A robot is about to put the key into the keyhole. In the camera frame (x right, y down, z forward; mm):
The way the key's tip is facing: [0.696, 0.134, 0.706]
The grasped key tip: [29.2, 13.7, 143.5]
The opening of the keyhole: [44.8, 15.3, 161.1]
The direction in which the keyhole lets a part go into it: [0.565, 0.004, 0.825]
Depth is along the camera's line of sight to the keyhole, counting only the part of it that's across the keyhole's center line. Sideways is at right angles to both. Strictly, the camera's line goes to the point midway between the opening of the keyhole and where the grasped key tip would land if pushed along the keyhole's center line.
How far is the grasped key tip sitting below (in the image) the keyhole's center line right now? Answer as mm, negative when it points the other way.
-2

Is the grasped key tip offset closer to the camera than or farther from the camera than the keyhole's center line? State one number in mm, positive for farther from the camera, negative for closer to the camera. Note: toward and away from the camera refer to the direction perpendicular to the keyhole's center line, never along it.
2

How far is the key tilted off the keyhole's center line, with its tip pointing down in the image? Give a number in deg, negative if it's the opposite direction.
10

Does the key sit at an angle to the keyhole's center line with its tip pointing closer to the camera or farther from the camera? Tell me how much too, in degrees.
closer, 8 degrees
